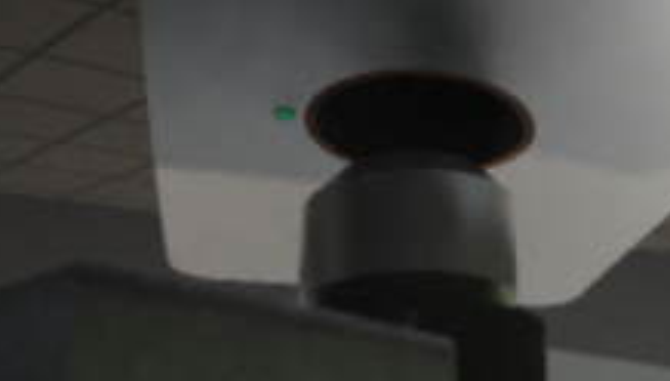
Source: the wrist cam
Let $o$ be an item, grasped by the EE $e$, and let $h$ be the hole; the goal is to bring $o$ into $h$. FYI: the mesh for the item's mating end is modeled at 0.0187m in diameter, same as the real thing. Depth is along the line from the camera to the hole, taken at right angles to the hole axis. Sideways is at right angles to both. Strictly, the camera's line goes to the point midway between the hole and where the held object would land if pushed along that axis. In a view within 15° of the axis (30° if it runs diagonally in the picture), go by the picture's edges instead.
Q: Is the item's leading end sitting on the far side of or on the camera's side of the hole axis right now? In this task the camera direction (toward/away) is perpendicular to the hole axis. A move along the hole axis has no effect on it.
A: Camera's side
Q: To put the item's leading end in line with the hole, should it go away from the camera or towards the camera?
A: Away
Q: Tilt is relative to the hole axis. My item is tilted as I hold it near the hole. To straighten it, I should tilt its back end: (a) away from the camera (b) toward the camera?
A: b
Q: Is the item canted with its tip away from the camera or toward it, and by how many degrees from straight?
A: Tip toward the camera, 2°
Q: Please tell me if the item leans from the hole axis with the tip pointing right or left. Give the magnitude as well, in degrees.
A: 5 degrees left
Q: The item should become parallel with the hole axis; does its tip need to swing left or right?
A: Right
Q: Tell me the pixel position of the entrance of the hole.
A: (419, 127)
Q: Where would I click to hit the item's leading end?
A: (410, 180)
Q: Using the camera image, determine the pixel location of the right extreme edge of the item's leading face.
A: (484, 180)
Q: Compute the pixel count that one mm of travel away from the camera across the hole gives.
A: 5.1
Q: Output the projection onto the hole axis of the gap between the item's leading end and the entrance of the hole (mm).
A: 5.9
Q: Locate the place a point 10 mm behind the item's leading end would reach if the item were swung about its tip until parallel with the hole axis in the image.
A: (398, 288)
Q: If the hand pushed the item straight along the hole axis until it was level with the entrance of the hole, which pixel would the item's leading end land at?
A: (418, 121)
